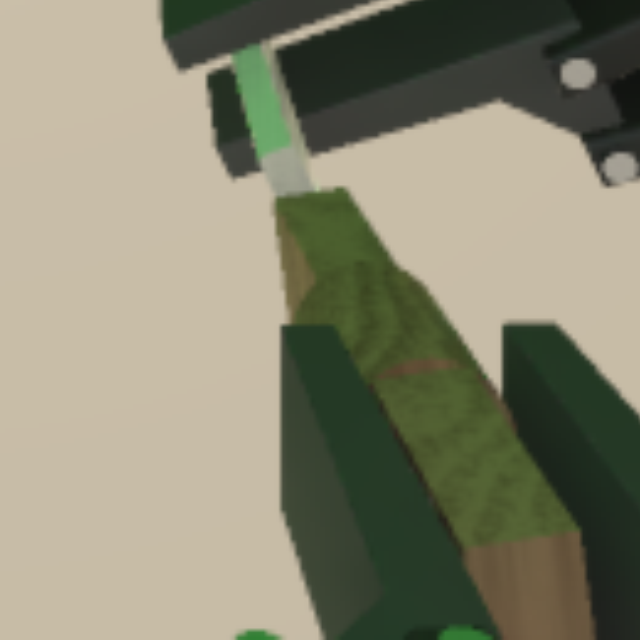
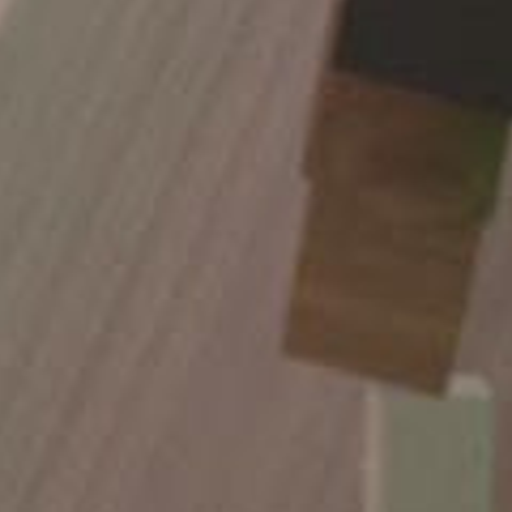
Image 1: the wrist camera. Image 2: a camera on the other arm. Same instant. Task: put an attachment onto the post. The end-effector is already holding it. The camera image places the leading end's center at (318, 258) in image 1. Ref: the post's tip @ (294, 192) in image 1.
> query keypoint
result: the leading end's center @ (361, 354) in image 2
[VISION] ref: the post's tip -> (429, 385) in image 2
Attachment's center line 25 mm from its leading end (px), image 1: (383, 373)
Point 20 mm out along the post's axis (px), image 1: (327, 301)
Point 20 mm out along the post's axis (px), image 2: (434, 205)
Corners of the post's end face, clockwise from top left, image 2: (365, 374), (477, 374), (496, 396), (380, 396)
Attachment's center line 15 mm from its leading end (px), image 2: (387, 229)
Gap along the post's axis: 3.2 mm
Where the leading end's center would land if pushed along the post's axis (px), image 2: (361, 382)
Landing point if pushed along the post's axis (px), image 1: (313, 242)

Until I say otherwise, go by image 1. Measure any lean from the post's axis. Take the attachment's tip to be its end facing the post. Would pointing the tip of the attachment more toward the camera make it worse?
No

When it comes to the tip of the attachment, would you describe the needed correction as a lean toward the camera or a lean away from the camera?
Toward

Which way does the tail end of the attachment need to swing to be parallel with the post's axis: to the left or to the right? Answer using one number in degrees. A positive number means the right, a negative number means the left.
-7

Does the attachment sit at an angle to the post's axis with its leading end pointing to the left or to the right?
Left

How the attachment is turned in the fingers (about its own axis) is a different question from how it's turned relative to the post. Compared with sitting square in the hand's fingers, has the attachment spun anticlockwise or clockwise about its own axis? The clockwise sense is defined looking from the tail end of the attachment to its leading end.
Anticlockwise

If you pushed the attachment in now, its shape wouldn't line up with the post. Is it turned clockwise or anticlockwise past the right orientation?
It's turned clockwise past it.

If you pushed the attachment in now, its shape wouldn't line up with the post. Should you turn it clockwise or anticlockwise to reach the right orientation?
Turn it anticlockwise.

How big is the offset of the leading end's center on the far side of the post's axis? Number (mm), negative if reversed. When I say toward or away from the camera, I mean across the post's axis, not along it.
+7.3

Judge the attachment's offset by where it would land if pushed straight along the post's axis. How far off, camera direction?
7.3 mm too far from the camera.

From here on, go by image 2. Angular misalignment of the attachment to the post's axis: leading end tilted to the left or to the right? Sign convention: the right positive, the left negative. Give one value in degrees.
-9

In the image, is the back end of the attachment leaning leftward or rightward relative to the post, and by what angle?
Rightward, 9°
